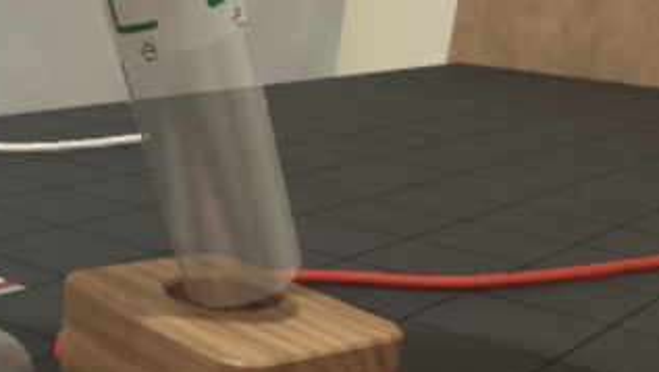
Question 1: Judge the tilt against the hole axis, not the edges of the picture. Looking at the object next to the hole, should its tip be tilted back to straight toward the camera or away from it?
Its tip should be tilted back toward the camera.
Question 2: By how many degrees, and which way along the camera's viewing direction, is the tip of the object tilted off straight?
8° away from the camera
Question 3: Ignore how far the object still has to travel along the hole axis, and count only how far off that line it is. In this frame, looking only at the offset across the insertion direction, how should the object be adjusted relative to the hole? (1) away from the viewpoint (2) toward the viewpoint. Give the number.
1
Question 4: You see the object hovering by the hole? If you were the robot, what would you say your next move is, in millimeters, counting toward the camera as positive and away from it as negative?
-8 mm
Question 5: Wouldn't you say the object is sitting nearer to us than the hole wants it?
Yes
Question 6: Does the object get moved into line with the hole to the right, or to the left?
left
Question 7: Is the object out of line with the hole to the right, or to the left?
right
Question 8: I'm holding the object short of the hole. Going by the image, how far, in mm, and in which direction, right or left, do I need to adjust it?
4 mm, left
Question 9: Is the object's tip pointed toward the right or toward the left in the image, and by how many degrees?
Toward the right, 19°
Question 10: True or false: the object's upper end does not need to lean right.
false
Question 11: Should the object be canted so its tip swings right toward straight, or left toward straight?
Left
